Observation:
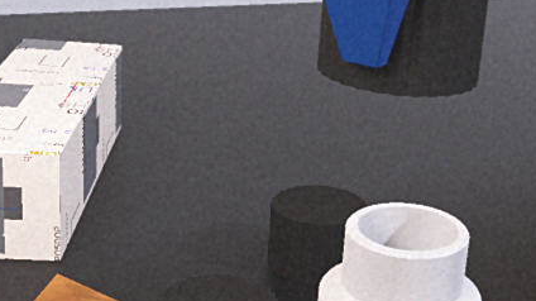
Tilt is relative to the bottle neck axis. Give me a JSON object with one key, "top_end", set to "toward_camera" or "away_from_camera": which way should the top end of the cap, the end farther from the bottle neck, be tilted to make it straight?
{"top_end": "toward_camera"}
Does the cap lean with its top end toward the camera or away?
away
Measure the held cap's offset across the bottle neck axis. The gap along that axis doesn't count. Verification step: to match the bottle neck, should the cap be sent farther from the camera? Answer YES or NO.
YES
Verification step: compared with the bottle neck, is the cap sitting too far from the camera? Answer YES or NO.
NO
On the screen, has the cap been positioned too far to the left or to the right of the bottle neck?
It has been positioned too far to the left.
